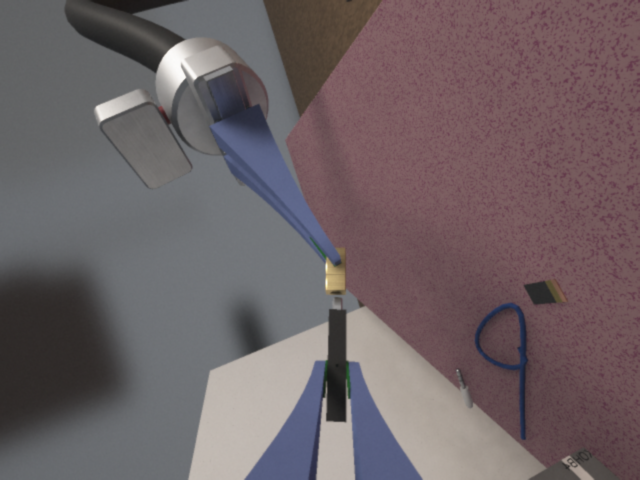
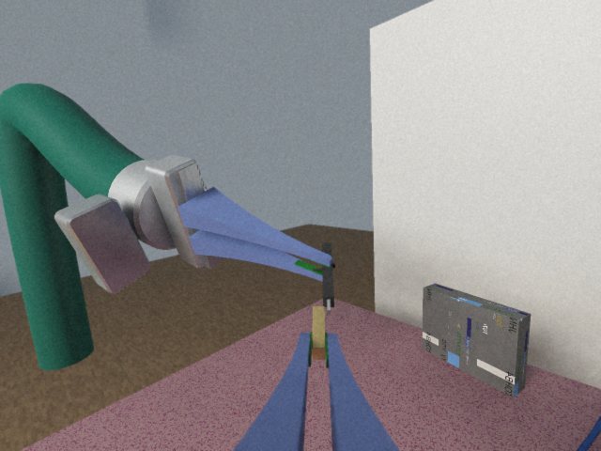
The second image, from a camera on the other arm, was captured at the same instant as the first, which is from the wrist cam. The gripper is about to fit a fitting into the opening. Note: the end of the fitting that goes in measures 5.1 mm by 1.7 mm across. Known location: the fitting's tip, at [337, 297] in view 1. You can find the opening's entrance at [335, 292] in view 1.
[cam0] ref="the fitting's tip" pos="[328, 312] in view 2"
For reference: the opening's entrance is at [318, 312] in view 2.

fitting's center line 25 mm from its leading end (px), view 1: [337, 348]
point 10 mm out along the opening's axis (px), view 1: [335, 312]
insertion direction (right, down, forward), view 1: [0.04, -0.86, 0.51]
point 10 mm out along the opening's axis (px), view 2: [318, 297]
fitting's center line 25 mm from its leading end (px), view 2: [327, 278]
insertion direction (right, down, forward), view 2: [-0.05, 0.58, -0.82]
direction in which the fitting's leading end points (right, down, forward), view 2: [-0.05, 0.58, -0.82]
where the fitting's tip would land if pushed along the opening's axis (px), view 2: [328, 313]
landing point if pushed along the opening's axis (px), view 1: [337, 296]
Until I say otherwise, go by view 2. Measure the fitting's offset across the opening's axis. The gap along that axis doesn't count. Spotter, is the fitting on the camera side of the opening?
No
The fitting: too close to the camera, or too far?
Too far
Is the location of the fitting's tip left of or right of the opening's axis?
right
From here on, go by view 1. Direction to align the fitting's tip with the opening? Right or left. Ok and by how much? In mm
1.0 mm left
